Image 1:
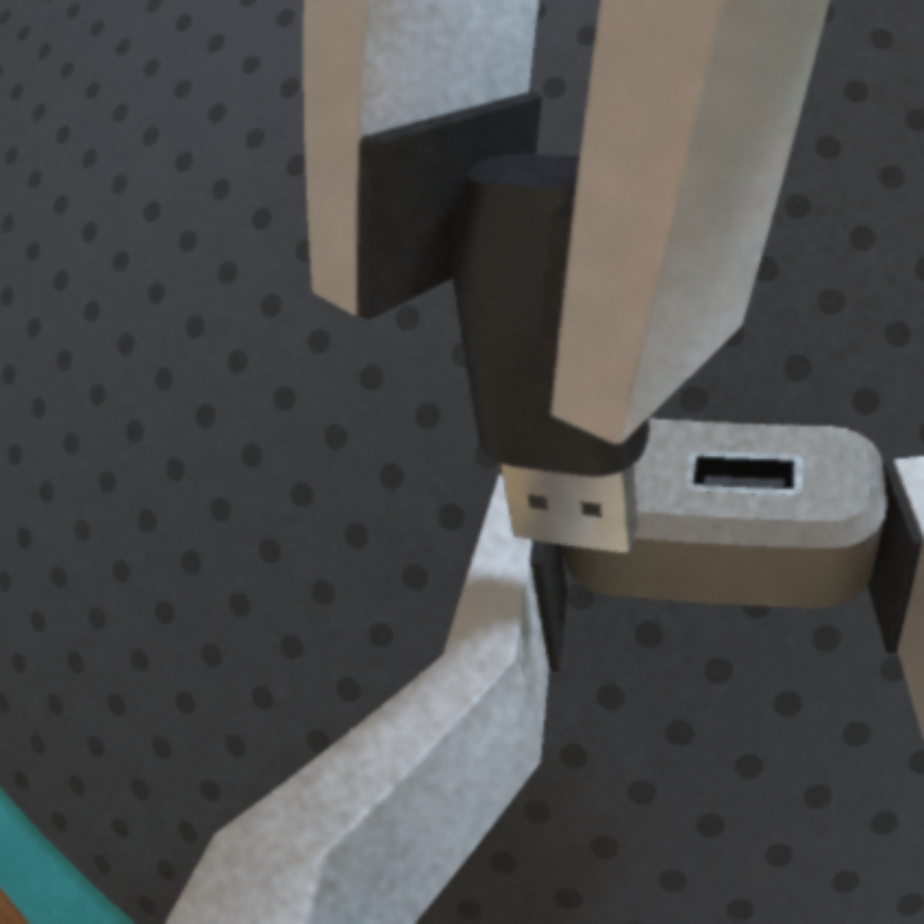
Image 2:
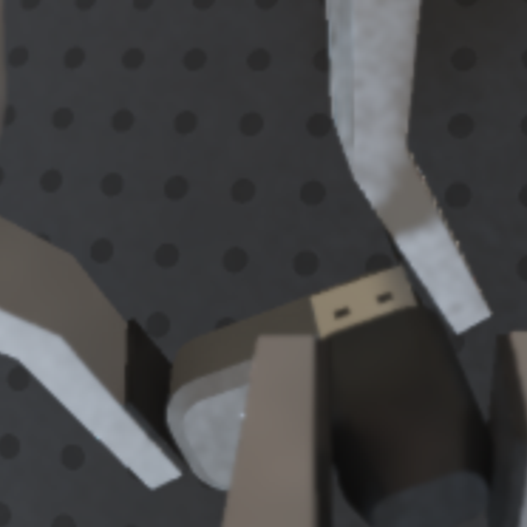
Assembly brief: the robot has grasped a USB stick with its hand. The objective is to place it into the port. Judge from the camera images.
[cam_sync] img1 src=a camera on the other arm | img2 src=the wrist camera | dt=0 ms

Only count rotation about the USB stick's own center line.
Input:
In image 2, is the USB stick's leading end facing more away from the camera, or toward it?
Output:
away
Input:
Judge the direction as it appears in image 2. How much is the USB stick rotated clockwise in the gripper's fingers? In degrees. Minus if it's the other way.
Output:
-18
